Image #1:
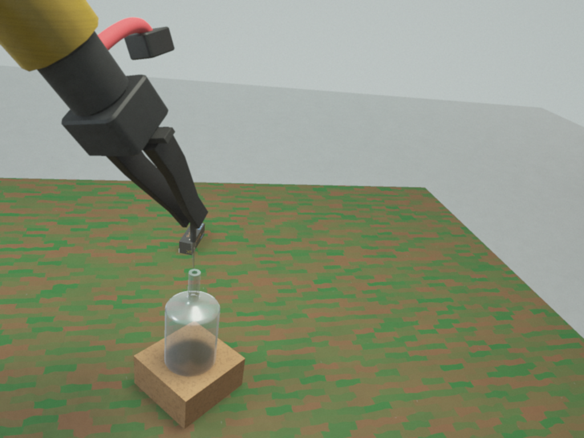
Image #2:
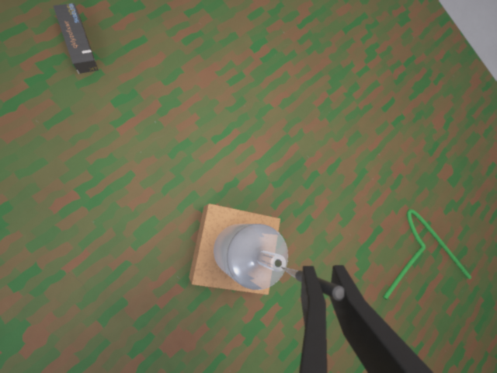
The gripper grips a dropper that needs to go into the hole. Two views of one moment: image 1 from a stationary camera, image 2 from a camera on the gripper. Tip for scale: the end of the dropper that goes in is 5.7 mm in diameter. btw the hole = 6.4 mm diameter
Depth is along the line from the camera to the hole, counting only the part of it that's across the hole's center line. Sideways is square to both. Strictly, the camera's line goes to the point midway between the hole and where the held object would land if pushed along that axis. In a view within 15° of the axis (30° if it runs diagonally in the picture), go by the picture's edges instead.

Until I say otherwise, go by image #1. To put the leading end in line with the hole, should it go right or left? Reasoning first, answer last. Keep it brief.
Leading end at (193, 268), hole at (194, 272)
Gap along the axis ≈ 6.4 mm
Pushed straight in, it lands at (193, 273)
Its miss has a component of 1.2 px left
Scale that way ≈ 0.93 px/mm
Offset = 1.2 / 0.93 = 1.3 mm
Answer: Right
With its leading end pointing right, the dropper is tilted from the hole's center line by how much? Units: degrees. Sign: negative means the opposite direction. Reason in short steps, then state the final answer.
Leading end at (193, 268)
50 mm back along its center line: (193, 228)
If it were straight, that would be at (195, 229)
The difference has a component of 2.5 px left
At about 0.98 px/mm, that's 2.5 / 0.98 = 2.6 mm
Its rear end leans asin(2.6 / 50) = 3° that way, so its leading end points right
Answer: 3
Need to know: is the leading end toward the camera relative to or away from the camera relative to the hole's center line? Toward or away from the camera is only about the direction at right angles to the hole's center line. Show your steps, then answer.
Image #1: leading end at (193, 268), hole at (194, 272)
Image #2: leading end at (281, 267), hole at (278, 263)
Let g be the gap along the axis, d the offset away from image #1's camera, and s the offset to the right in image #1
s ≈ -1.3 mm
In image #1 it looks 4.0 mm out along the axis: 0.81 g + 0.58 d = 4.0
In image #2 it looks 3.4 mm out along the axis: 0.4 g - 0.76 d + 0.51 s = 3.4
Solving: g = 6.4 mm, d = -2.0 mm
Answer: Toward
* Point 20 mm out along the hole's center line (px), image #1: (195, 257)
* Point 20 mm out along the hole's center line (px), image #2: (288, 266)
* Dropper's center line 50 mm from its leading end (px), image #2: (310, 280)
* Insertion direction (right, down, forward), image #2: [-0.28, 0.13, 0.95]
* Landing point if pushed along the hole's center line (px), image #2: (278, 266)
